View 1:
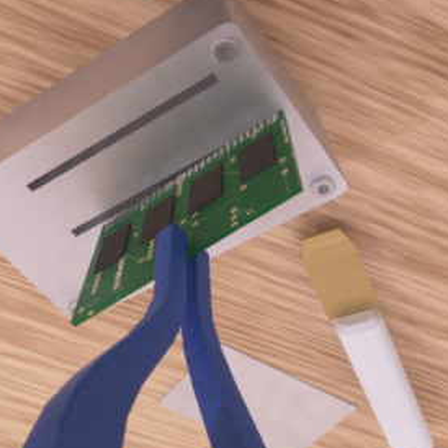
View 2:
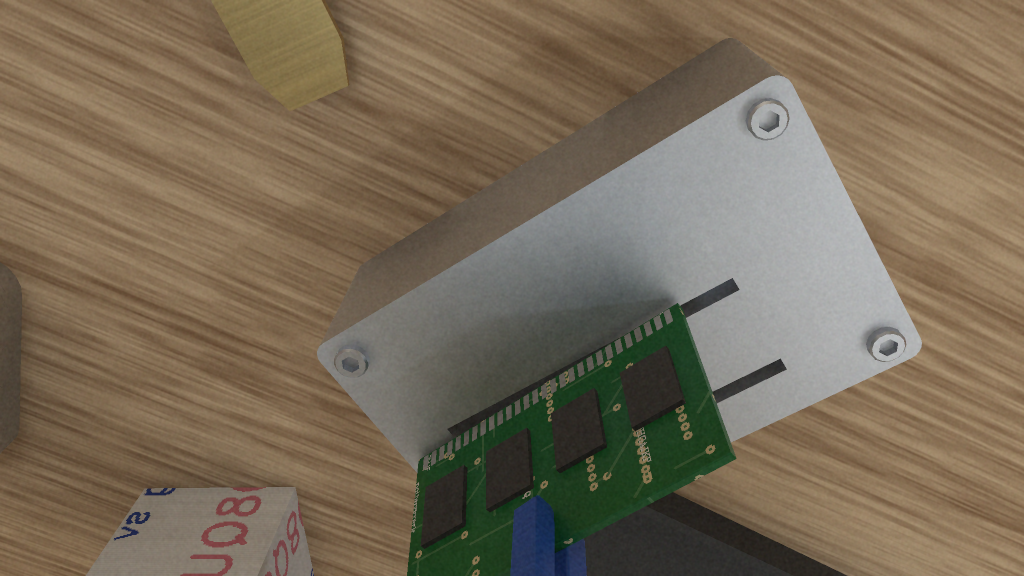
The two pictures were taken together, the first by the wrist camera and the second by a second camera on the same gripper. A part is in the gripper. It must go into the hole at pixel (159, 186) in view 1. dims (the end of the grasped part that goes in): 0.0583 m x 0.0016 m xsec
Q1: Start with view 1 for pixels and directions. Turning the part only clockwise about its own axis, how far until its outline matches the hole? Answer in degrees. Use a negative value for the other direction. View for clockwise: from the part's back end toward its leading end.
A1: 4

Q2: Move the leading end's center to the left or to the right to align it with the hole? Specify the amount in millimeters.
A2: Left, 7.4 mm

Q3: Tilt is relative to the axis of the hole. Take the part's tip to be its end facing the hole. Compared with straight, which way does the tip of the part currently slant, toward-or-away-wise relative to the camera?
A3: Away from the camera

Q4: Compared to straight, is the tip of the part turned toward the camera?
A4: No

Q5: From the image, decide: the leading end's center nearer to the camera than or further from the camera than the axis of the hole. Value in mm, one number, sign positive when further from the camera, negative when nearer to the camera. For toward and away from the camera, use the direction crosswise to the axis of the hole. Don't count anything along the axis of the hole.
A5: -5.3

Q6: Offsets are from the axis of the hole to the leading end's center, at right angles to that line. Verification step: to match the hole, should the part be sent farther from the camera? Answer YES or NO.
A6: YES

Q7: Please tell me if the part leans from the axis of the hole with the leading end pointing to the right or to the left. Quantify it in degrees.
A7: Right, 4°

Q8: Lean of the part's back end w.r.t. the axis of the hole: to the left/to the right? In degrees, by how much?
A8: Left, 4°

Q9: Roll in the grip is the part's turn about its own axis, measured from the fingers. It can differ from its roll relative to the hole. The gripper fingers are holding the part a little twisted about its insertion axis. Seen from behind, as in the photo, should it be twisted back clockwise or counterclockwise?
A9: Counterclockwise

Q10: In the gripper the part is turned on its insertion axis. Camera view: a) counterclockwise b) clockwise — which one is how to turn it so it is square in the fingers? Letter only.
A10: a
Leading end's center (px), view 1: [188, 172]
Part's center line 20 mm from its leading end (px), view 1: [183, 217]
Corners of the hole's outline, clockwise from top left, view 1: [69, 230], [254, 128], [260, 136], [76, 237]
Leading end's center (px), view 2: [542, 388]
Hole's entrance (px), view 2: [585, 363]
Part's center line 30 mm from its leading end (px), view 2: [553, 517]
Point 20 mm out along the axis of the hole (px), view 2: [590, 430]
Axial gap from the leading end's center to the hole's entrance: 0.9 mm
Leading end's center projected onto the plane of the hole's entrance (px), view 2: [542, 385]
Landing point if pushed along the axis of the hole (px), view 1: [188, 170]

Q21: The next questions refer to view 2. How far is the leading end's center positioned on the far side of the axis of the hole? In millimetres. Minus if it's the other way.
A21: 4.6

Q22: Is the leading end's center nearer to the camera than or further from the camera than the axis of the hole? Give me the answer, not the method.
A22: Further
